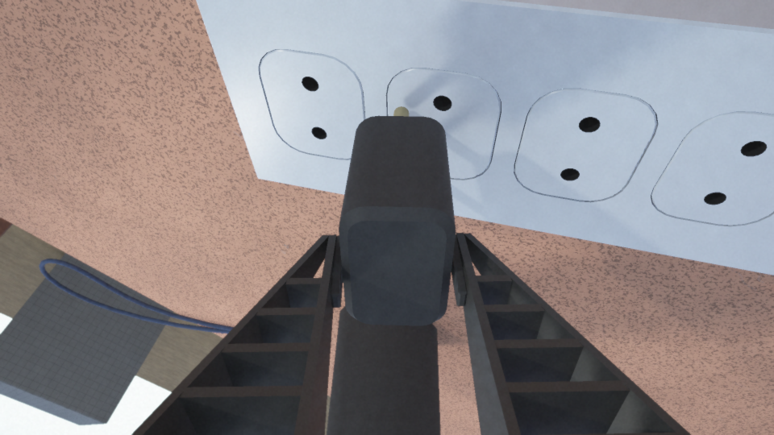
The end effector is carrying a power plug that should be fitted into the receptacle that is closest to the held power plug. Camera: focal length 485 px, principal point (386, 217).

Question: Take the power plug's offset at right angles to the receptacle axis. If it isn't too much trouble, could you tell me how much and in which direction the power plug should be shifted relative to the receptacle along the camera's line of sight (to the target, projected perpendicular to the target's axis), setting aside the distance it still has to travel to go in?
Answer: 5.9 mm toward the camera
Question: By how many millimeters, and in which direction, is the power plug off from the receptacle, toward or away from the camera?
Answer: 5.9 mm away from the camera
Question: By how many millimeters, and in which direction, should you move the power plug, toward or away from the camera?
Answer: 5.9 mm toward the camera
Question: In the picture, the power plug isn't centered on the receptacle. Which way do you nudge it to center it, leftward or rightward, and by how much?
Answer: Rightward, 10.0 mm
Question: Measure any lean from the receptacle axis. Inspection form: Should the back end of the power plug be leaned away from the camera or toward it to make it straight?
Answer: The back end should be leaned 15.0° away from the camera.
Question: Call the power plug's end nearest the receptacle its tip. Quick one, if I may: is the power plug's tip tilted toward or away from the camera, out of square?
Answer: Away
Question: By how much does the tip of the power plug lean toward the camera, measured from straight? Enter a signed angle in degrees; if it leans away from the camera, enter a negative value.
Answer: -15.0°
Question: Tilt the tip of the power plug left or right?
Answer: Right
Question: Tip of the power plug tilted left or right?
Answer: Left
